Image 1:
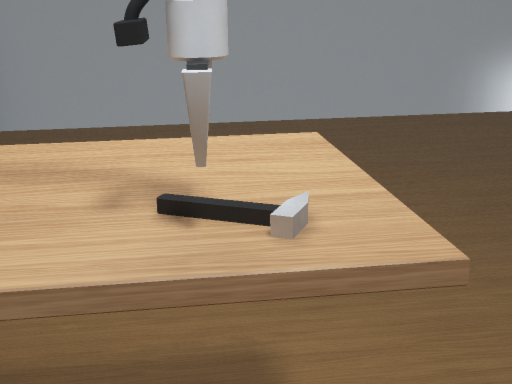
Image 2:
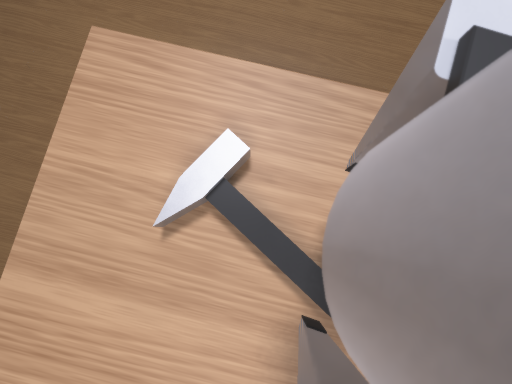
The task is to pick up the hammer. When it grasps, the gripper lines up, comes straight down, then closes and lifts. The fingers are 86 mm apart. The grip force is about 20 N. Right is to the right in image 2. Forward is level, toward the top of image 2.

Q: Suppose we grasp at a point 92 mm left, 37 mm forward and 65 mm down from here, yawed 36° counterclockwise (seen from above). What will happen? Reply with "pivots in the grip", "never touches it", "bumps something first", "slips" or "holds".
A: holds
